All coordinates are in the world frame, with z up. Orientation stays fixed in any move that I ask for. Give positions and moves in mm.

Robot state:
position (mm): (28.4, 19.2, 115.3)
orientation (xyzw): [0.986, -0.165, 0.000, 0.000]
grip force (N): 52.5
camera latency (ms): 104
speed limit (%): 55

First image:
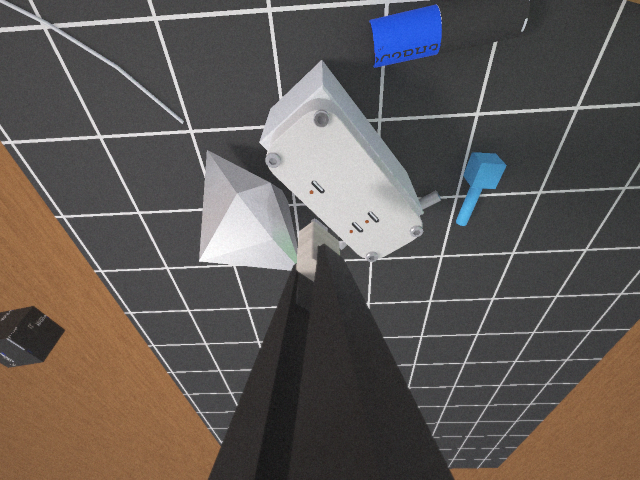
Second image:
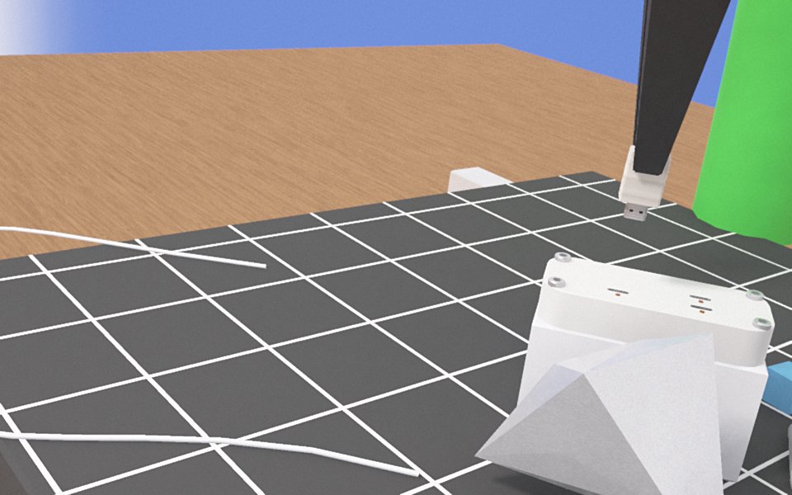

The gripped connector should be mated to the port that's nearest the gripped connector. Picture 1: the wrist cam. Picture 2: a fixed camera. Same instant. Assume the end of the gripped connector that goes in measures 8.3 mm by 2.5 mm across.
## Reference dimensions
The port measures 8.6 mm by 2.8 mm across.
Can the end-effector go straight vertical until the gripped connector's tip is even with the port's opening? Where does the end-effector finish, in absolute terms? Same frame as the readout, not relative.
(28.4, 19.2, 85.2)

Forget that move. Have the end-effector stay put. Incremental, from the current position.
(0.0, 0.0, 0.0)
